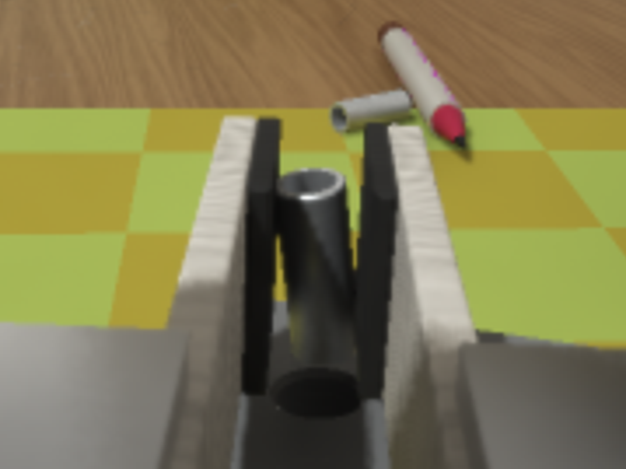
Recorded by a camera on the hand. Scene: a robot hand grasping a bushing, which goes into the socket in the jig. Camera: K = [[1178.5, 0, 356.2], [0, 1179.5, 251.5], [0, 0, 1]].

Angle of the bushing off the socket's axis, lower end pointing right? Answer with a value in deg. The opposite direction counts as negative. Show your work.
Lower end at (326, 346)
10 mm back along its center line: (316, 250)
If it were straight, that would be at (328, 245)
The difference has a component of 12.0 px left
At about 11.49 px/mm, that's 12.0 / 11.49 = 1.0 mm
Its upper end leans asin(1.0 / 10) = 6° that way, so its lower end points right
Answer: 6

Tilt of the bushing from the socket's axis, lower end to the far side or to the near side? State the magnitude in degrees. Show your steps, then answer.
If it were straight, the bushing would be seen about 61° from end-on
It's seen about 57° from end-on
Its upper end leans 61 - 57 = 4° to the near side, so its lower end points to the far side
Answer: Far side, 4 degrees

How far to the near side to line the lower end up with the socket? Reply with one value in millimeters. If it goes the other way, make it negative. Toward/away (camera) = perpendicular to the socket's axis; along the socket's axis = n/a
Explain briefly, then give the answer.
Lower end at (326, 346), socket at (319, 392)
Gap along the axis ≈ 3.0 mm
Pushed straight in, it lands at (325, 375)
Its miss has a component of 16.9 px to the far side
Scale that way ≈ 5.61 px/mm
Offset = 16.9 / 5.61 = 3.0 mm
Answer: 3.0

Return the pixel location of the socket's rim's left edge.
(277, 391)

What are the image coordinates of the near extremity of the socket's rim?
(318, 414)

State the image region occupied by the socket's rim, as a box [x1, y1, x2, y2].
[277, 371, 360, 414]

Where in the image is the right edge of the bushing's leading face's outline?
(360, 344)

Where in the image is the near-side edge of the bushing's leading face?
(326, 366)

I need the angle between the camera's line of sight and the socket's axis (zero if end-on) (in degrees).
59 degrees

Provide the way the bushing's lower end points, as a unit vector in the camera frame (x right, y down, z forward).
[0.07, 0.88, 0.47]

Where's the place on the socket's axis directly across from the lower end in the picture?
(319, 363)
